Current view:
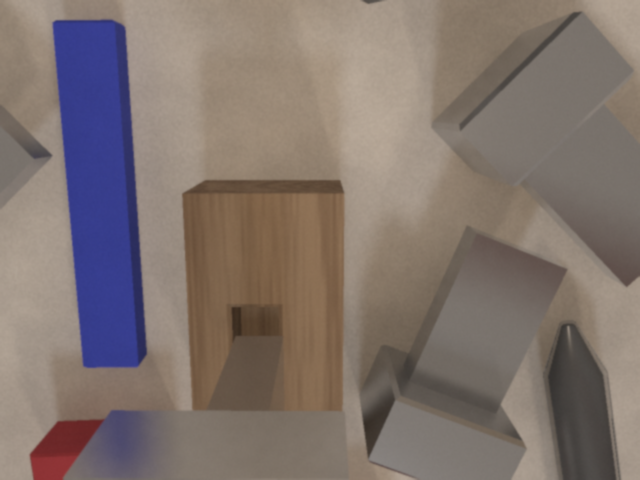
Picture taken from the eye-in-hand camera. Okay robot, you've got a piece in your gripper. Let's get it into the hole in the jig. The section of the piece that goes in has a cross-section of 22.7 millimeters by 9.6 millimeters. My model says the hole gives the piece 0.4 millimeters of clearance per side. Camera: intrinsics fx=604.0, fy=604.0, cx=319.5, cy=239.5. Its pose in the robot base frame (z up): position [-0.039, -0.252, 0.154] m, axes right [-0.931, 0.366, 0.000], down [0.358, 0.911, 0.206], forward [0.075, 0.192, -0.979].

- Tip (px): (260, 388)
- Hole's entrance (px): (255, 358)
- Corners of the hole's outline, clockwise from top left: (230, 308), (278, 308), (279, 406), (234, 406)
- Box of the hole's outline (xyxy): [230, 308, 279, 406]
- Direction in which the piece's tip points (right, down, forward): [0.01, -0.21, 0.98]
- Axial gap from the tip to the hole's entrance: 11.9 mm
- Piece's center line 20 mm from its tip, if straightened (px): (249, 439)
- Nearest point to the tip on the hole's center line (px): (249, 381)
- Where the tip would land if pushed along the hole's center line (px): (265, 364)

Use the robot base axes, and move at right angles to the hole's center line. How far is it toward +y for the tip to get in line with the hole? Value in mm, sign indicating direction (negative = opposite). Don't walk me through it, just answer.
-2.1

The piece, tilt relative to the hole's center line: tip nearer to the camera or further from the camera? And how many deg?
0°

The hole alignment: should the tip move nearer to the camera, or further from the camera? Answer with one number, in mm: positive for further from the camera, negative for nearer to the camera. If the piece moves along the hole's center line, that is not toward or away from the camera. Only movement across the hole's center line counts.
-0.8

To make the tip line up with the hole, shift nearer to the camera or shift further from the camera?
Nearer

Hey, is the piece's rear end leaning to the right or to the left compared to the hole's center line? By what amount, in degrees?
0°

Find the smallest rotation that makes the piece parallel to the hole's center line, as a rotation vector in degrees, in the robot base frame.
[0, -1, 0]

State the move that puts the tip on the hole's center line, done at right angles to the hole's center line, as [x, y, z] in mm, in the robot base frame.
[1.6, -2.1, 0.0]

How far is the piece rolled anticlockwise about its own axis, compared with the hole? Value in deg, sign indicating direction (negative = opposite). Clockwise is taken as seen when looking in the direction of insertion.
0

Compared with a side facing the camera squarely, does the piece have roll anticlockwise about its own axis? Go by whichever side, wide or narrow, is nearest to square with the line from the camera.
Yes

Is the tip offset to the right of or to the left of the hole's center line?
Right

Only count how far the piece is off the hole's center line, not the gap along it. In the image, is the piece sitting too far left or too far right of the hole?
Right

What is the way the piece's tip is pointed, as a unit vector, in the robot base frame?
[-0.01, 0.00, -1.00]
